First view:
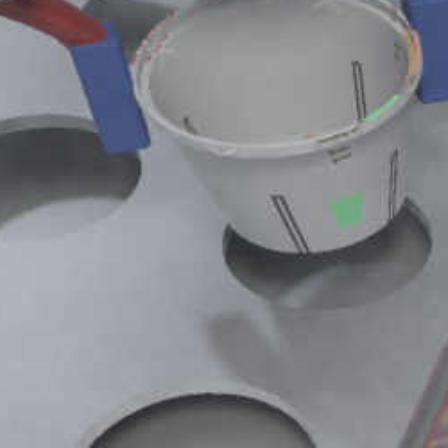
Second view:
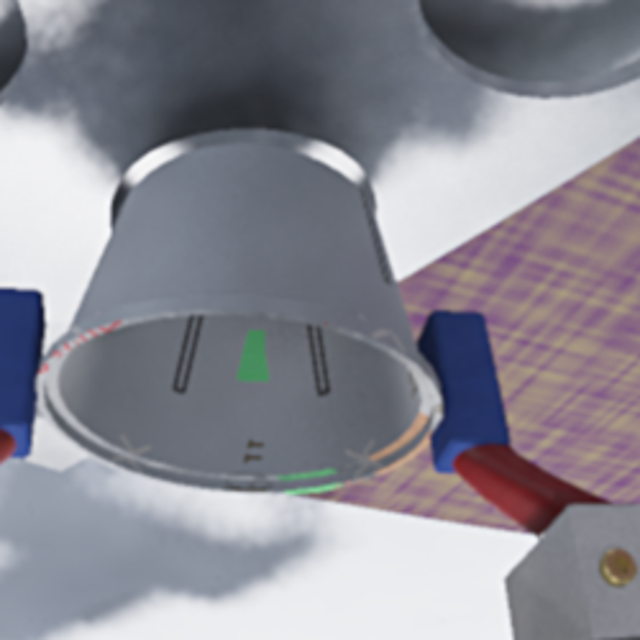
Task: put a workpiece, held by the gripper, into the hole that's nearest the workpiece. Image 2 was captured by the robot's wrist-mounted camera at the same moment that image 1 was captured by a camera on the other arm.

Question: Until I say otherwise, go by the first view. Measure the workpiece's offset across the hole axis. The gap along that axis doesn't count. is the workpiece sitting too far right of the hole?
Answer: no

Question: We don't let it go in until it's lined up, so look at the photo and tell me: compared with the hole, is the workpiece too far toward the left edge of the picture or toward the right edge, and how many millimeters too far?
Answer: Toward the left edge, 1.1 mm

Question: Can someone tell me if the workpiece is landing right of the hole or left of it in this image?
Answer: It's landing left of it.

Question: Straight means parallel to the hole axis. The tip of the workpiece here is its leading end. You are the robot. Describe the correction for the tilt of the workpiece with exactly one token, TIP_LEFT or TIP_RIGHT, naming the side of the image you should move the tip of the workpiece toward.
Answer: TIP_LEFT

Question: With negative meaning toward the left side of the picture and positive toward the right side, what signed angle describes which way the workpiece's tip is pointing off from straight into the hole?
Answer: +5°

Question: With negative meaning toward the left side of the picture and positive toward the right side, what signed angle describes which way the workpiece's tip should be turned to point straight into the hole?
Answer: -5°

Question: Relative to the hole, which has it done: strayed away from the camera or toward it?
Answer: away

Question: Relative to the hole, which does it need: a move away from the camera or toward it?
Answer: toward
